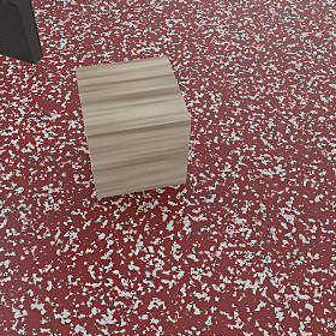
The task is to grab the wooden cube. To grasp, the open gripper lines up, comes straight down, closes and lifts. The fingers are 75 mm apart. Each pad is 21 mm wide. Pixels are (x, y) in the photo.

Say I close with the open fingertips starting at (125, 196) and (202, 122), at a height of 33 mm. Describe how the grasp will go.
It slips out as the fingers close.
